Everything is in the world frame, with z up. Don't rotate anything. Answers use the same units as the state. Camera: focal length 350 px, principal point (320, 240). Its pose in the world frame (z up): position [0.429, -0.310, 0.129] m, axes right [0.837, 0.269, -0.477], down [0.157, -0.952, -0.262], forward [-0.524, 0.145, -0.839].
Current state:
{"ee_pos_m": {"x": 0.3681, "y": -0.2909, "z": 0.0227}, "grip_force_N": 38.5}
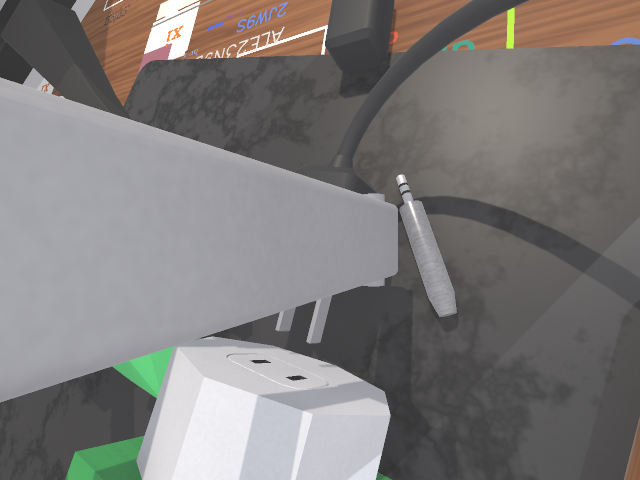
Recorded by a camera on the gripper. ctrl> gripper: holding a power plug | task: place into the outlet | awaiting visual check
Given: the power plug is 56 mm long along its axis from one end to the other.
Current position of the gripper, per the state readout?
{"x": 0.3681, "y": -0.2909, "z": 0.0227}
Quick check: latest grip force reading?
38.5 N
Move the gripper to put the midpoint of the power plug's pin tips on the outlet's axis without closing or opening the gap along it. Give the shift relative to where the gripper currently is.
{"x": 0.0074, "y": 0.0000, "z": 0.0173}
